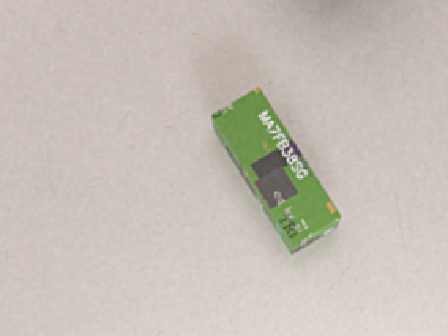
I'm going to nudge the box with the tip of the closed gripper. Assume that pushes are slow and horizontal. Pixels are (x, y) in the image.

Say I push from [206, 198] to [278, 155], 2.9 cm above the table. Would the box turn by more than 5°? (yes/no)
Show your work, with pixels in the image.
In the image, it goes mostly right.
The center of mass is at [275, 172].
The push's line passes above the center of mass.
Pushing right, above the center of mass, turns it clockwise.
Answer: yes
